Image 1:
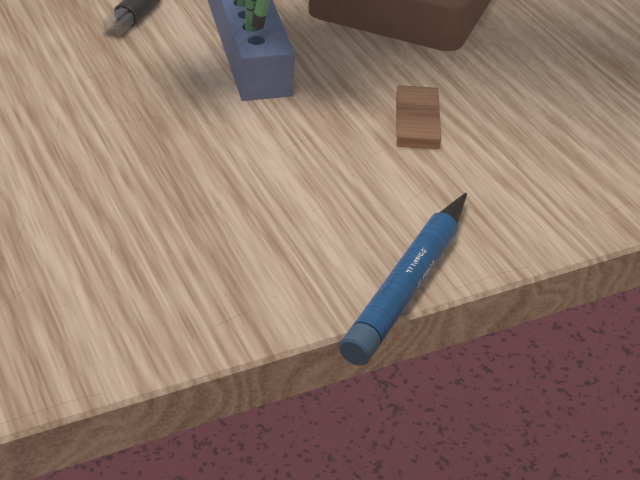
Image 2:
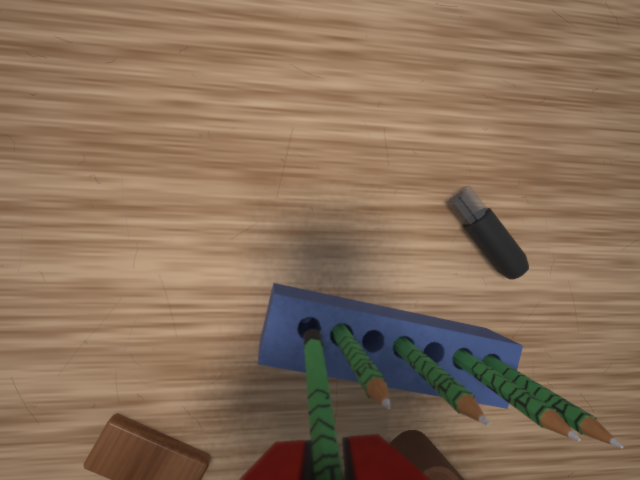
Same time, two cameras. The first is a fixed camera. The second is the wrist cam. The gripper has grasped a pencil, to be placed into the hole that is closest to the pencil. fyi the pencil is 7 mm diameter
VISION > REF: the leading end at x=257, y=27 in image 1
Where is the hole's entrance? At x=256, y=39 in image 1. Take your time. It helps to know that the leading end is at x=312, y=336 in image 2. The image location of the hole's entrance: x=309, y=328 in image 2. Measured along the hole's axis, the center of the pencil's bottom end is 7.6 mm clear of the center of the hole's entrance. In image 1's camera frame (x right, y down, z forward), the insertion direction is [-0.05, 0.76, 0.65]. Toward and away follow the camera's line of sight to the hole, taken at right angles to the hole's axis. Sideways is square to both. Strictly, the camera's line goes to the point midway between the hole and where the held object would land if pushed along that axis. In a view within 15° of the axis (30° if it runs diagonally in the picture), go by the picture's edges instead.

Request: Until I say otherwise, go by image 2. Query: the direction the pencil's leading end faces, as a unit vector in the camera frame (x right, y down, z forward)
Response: [-0.08, -0.22, 0.97]

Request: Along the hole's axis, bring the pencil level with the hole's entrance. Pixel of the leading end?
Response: x=310, y=330

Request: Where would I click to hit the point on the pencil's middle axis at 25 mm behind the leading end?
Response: x=316, y=373

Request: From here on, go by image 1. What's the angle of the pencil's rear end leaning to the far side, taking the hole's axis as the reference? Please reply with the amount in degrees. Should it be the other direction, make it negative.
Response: 1.2

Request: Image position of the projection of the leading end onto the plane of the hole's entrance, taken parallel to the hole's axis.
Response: x=256, y=39

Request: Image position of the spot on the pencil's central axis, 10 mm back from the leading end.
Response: x=260, y=11

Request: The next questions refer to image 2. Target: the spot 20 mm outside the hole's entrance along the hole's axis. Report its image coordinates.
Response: x=315, y=345

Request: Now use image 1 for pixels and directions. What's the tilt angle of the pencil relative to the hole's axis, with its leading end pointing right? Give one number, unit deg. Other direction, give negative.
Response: -10.7

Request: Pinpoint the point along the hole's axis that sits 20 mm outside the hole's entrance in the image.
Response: x=256, y=7

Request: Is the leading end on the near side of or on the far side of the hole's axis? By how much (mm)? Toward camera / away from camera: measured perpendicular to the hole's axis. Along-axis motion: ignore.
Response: 0 mm

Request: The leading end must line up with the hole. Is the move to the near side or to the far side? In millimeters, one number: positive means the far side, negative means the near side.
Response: 0
